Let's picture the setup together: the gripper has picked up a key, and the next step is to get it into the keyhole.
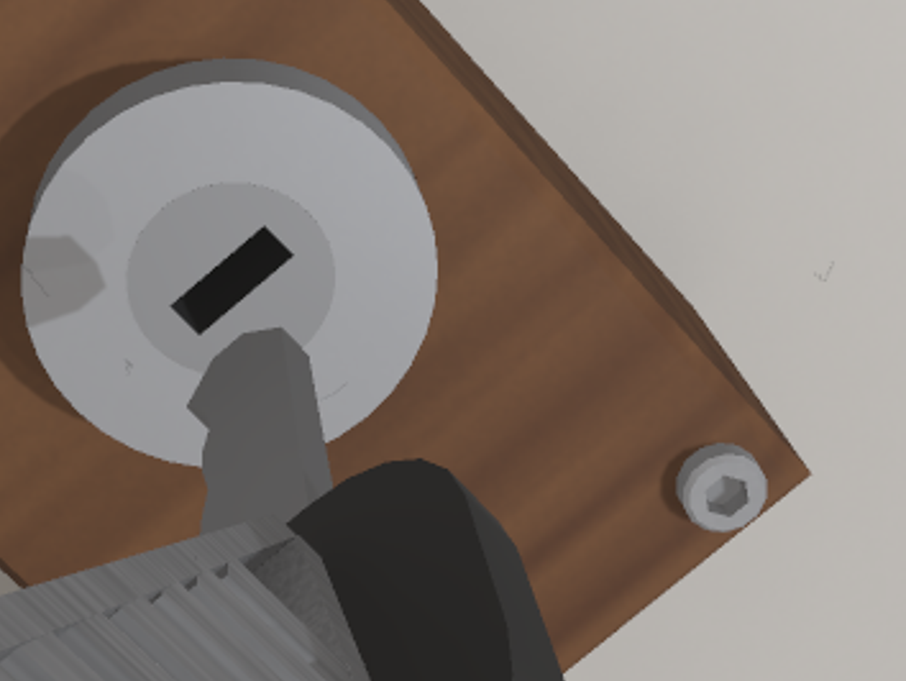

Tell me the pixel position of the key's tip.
[241, 359]

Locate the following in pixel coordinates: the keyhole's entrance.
[231, 280]

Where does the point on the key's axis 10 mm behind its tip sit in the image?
[249, 447]

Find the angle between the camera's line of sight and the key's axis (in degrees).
28

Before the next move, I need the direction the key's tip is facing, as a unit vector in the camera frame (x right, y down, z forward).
[-0.09, -0.22, 0.97]

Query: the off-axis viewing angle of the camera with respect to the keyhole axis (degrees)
25

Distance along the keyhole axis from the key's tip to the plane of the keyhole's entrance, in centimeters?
1.14 cm

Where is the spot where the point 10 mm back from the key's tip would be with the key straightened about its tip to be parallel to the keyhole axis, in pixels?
[249, 447]

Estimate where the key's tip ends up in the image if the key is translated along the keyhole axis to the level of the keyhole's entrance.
[233, 278]

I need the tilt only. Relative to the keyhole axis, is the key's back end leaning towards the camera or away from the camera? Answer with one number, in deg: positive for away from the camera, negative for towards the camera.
0

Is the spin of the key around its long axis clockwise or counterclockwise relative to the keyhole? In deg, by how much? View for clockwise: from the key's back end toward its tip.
0°
